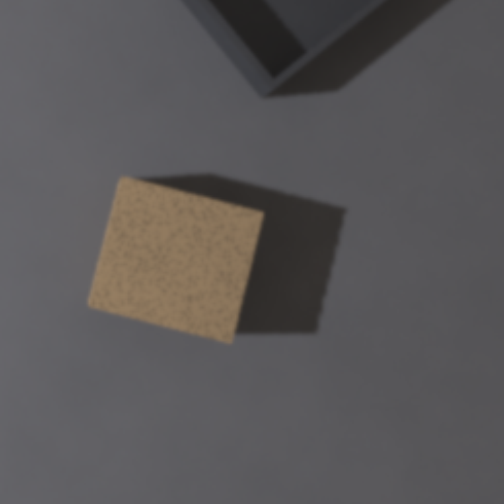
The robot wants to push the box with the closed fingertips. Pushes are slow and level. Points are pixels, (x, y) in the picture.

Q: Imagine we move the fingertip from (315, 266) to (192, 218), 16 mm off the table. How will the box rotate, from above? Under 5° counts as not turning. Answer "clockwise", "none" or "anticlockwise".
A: anticlockwise
